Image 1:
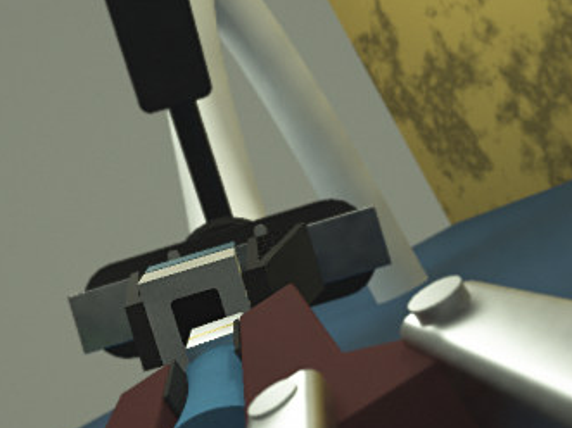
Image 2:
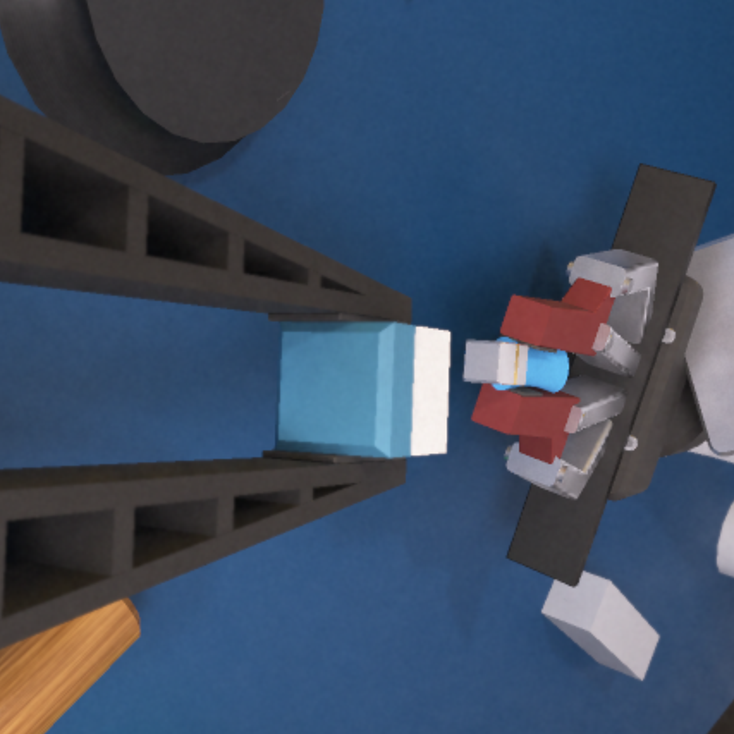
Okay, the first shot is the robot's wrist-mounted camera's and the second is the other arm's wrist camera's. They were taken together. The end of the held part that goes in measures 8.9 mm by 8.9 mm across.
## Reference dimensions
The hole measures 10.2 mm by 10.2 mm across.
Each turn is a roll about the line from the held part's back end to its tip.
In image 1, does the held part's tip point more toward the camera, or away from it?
Away
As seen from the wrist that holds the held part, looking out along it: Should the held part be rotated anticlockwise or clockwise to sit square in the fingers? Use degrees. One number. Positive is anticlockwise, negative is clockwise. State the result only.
+14
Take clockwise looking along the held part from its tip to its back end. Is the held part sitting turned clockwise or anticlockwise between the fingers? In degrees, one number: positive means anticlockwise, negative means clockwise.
+14
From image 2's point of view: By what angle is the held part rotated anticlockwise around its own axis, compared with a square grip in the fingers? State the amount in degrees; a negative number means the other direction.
+14
